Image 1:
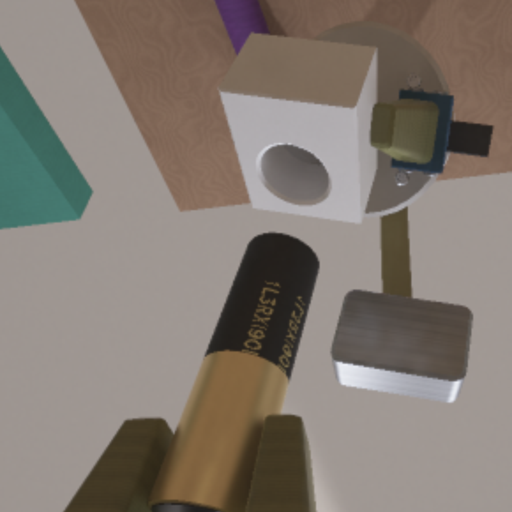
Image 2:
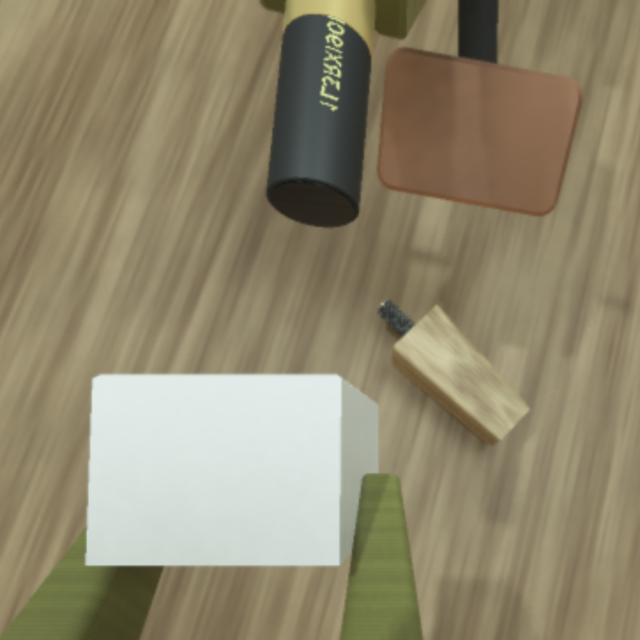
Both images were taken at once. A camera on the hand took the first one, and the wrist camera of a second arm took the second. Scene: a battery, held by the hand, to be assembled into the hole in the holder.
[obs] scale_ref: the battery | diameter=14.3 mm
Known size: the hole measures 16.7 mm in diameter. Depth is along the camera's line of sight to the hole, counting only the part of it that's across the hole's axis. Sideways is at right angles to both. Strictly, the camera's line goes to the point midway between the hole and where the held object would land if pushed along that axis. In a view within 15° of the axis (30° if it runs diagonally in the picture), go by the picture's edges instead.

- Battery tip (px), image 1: (283,258)
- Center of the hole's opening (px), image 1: (293,176)
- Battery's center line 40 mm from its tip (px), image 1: (220,451)
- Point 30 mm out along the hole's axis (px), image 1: (254,274)
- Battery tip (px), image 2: (313,206)
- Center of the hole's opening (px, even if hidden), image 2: (249,388)
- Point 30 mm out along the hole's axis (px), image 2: (253,183)
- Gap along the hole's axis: 29.6 mm
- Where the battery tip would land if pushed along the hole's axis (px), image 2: (310,393)
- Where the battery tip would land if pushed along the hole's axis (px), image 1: (320,158)
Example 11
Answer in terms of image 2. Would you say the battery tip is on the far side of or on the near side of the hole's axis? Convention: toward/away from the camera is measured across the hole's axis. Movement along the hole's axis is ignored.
Far side
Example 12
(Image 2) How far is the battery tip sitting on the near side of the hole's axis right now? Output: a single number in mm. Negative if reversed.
-3.7
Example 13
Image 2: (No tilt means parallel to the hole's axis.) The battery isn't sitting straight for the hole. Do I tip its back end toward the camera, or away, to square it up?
Toward
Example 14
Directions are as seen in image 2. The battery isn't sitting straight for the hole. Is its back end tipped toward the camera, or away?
Away
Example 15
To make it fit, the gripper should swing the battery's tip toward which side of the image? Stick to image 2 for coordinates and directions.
Right
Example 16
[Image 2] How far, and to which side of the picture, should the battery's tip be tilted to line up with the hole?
4° to the right
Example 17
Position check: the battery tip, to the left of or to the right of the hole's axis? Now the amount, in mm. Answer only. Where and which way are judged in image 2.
Right, 8.7 mm
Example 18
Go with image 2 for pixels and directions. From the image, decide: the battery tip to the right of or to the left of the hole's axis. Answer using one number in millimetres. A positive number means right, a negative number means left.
8.7
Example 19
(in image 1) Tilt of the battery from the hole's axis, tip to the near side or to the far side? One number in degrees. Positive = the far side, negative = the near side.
5
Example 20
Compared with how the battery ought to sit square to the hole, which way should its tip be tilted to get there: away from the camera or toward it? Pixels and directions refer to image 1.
Toward it
